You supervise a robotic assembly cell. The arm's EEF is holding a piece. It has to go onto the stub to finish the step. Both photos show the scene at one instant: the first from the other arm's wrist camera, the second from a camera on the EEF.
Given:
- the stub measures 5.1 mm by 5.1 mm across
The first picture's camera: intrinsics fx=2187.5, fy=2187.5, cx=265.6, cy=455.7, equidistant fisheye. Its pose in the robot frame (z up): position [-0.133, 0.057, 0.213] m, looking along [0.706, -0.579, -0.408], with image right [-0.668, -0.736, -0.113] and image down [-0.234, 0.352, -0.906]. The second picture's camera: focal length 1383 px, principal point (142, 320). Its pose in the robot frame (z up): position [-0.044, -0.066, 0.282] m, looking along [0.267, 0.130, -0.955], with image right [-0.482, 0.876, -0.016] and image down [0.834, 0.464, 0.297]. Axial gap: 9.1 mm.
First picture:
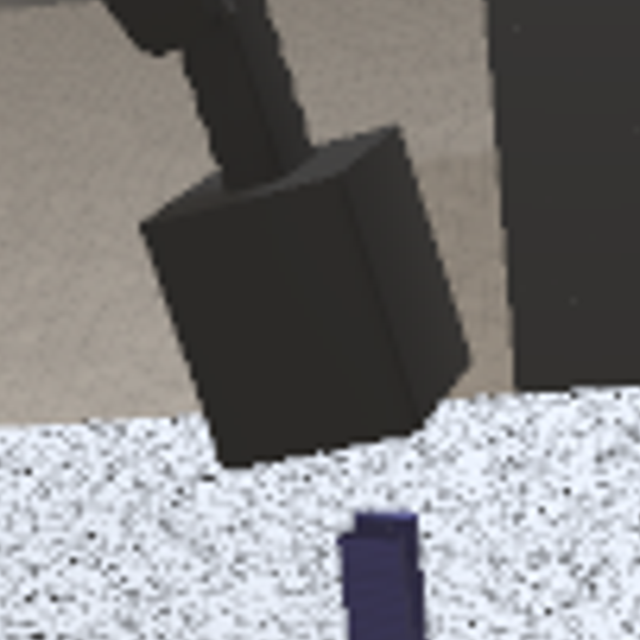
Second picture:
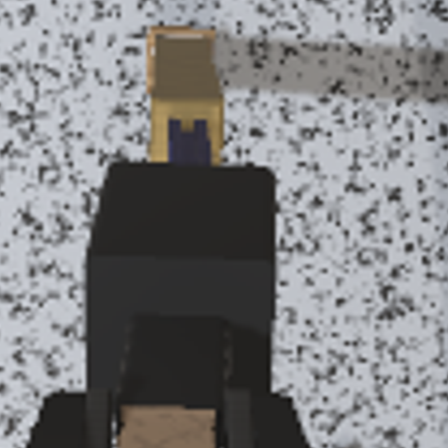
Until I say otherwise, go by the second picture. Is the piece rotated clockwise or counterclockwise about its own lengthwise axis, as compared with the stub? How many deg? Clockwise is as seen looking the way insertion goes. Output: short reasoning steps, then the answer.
Across its leading end, its midline runs from (107, 235) to (272, 240)
Matched to the stub, that would run from (107, 233) to (272, 241)
So it's rolled about 1° counterclockwise
Answer: counterclockwise, 1°

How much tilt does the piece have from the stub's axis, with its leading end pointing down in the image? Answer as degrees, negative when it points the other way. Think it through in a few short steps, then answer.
Leading end at (189, 237)
30 mm back along its center line: (172, 402)
If it were straight, that would be at (195, 325)
The difference has a component of 79.7 px down in the image
At about 11.48 px/mm, that's 79.7 / 11.48 = 6.9 mm
Its rear end leans asin(6.9 / 30) = 13° that way, so its leading end points up in the image
Answer: -13

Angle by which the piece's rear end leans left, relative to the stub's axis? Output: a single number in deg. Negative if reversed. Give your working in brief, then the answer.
Leading end at (189, 237)
30 mm back along its center line: (172, 402)
If it were straight, that would be at (195, 325)
The difference has a component of 22.2 px left
At about 12.26 px/mm, that's 22.2 / 12.26 = 1.8 mm
Its rear end leans asin(1.8 / 30) = 3° that way, so its leading end points right
Answer: +3

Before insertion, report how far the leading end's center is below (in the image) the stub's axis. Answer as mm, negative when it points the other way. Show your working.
Leading end at (189, 237), stub at (192, 204)
Gap along the axis ≈ 9.1 mm
Pushed straight on, it lands at (187, 217)
Its miss has a component of 12.7 px down in the image
Scale that way ≈ 9.03 px/mm
Offset = 12.7 / 9.03 = 1.4 mm
Answer: +1.4
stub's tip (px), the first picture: (377, 524)
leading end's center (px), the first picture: (350, 416)
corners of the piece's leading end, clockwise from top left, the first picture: (290, 399), (477, 360), (419, 435), (217, 475)
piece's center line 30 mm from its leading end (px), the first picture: (230, 49)
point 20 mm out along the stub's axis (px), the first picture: (352, 287)
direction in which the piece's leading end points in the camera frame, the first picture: [0.31, 0.91, 0.27]
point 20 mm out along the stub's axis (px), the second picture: (196, 250)
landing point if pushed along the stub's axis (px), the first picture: (362, 520)

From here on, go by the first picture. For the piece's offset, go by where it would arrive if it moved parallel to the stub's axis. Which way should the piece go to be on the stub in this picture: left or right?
right

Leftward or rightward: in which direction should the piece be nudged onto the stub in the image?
Rightward
